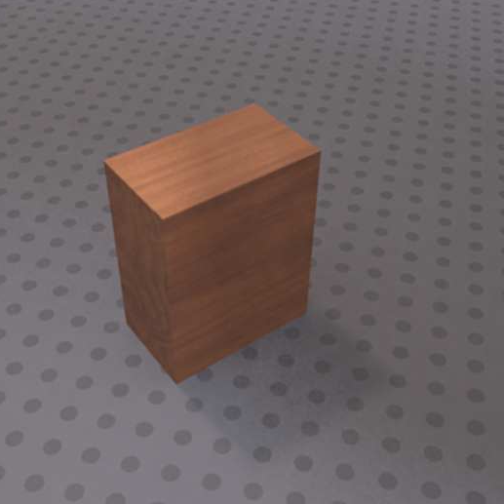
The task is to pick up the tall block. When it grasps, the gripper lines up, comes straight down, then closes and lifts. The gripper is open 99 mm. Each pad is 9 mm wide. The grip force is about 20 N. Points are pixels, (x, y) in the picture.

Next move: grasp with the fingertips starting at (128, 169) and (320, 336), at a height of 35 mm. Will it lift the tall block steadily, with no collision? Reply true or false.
true
